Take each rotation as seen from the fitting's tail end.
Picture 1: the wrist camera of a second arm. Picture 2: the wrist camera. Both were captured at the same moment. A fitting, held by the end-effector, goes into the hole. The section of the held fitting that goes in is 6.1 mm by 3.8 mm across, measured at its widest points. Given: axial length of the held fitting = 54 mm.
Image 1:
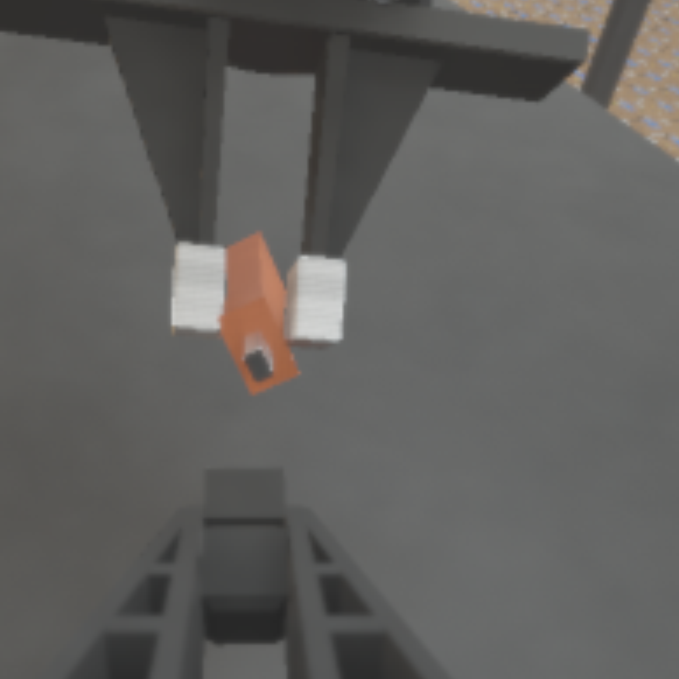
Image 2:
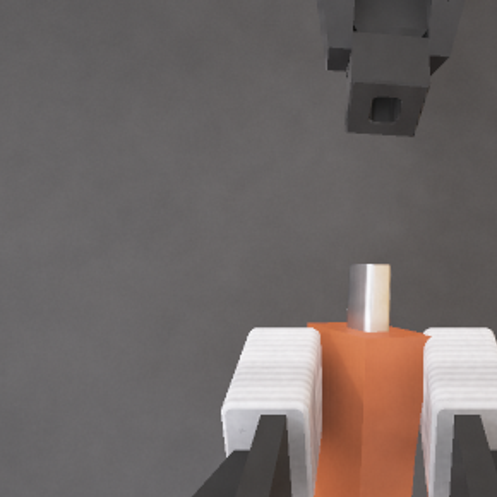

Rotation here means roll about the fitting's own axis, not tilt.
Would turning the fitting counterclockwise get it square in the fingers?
yes

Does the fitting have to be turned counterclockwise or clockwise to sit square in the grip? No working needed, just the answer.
counterclockwise
